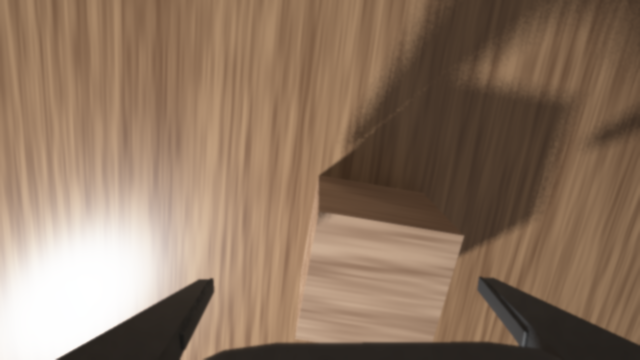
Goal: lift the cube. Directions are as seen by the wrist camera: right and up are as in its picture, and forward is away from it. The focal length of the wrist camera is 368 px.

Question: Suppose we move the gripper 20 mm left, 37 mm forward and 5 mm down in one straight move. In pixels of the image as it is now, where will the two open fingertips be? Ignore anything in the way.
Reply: [192, 272] and [394, 271]

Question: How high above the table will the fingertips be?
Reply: 14 mm

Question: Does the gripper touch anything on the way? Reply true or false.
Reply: true

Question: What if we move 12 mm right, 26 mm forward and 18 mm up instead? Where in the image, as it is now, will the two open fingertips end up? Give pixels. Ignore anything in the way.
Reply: [263, 221] and [480, 220]

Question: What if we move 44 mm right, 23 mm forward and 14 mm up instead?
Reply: [342, 232] and [563, 231]
